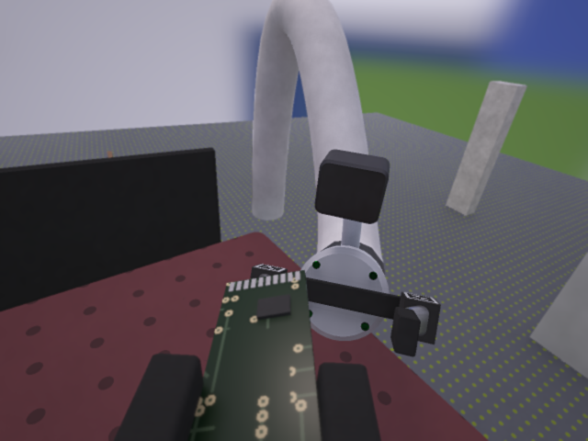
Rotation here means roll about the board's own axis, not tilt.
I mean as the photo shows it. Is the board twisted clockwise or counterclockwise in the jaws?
Counterclockwise

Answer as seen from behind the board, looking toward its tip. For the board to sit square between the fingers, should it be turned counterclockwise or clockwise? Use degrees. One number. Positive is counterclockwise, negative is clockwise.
-14

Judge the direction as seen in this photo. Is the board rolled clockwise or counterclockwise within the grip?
Counterclockwise
